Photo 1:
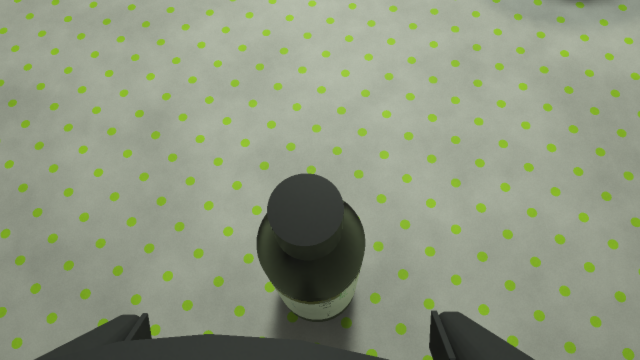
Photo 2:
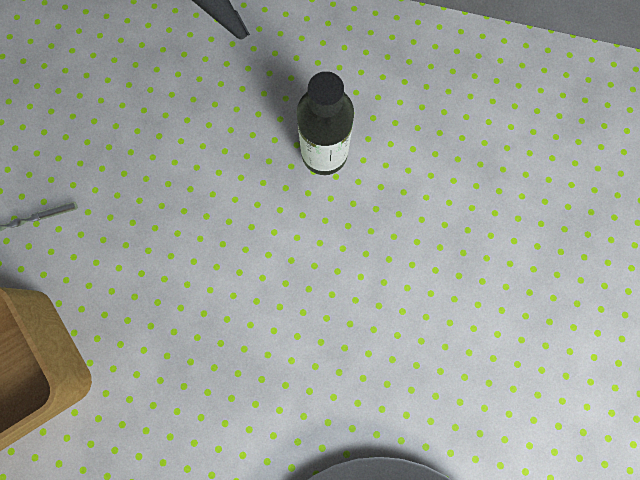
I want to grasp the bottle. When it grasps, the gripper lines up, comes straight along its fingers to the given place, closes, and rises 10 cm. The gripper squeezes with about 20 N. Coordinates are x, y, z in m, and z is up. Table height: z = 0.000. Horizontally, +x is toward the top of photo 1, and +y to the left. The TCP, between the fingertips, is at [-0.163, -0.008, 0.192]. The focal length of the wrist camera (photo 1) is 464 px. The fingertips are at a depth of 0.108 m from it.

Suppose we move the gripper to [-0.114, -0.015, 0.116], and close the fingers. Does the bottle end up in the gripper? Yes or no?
Yes

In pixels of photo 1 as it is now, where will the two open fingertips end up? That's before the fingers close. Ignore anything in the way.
[249, 227] and [402, 225]

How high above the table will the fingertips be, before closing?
0.116 m
